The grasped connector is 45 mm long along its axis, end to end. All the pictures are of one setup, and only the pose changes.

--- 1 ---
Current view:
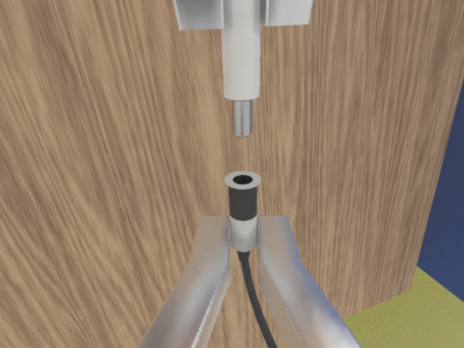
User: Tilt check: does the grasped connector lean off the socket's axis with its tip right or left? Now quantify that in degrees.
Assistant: 0 degrees
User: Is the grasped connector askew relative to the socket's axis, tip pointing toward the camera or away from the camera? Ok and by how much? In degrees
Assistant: 0 degrees
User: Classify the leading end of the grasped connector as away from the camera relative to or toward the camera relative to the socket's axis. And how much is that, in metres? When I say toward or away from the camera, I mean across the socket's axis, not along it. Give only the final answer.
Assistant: 0.0000 m
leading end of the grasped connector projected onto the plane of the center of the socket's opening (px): (242, 179)

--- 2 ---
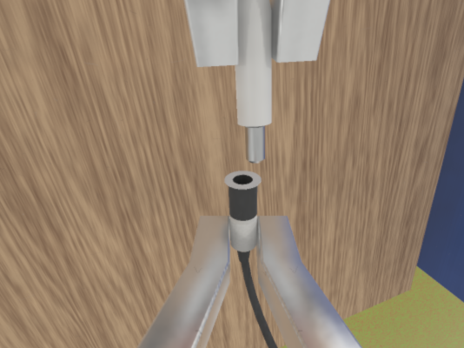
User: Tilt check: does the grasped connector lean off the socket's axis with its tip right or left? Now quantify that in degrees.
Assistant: right, 2 degrees
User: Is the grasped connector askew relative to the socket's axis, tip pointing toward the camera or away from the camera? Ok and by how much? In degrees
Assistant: toward, 7 degrees
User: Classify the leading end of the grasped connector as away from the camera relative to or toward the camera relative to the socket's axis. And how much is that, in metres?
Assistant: toward, 0.0011 m
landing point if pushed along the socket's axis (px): (255, 181)

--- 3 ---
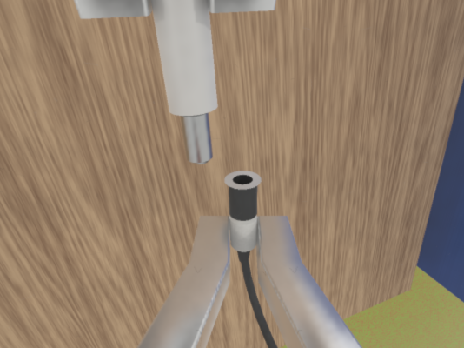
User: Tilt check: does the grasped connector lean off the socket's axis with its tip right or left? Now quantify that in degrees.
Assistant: right, 2 degrees
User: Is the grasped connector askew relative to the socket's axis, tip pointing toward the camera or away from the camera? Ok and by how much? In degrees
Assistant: 0 degrees
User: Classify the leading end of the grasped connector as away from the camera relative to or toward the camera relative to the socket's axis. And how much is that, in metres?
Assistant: toward, 0.0232 m
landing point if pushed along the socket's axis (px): (206, 230)

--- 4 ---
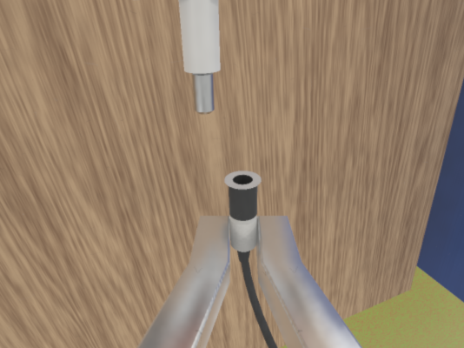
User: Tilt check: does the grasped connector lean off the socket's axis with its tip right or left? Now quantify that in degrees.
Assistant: left, 1 degree
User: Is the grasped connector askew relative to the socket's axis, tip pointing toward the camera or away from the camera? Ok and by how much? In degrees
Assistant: toward, 1 degree
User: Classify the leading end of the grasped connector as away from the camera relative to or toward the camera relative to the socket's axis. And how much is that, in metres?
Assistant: away, 0.0024 m
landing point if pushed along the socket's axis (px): (209, 177)

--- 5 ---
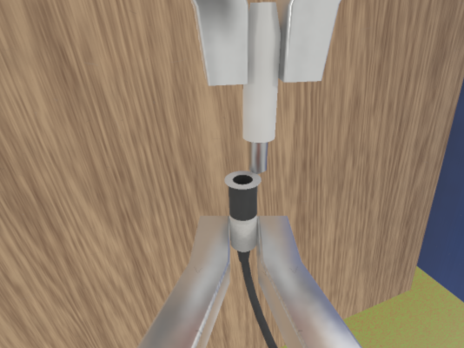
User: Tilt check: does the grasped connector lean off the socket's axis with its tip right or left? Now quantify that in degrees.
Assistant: left, 1 degree
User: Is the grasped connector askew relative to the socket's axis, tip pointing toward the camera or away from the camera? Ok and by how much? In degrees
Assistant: toward, 1 degree
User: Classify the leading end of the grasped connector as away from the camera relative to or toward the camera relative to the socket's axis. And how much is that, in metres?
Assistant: away, 0.0031 m
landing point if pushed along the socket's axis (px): (257, 174)

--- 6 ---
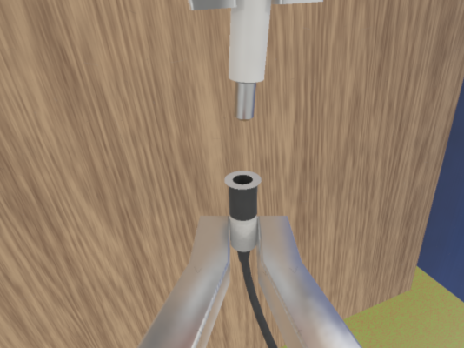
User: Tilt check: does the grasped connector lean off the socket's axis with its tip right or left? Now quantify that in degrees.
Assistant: left, 4 degrees
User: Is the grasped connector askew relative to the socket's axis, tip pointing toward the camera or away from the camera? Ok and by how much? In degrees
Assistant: away, 1 degree
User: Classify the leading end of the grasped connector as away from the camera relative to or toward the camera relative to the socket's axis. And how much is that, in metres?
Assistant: away, 0.0025 m
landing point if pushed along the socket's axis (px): (244, 175)
